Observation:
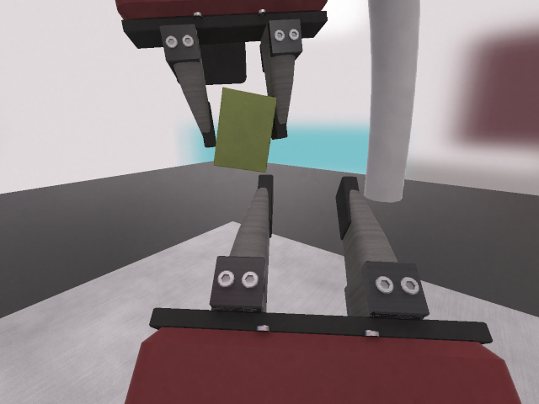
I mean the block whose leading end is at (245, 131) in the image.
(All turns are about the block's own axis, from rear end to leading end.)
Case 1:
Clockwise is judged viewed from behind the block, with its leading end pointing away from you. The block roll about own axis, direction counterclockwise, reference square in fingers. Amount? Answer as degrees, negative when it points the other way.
+16
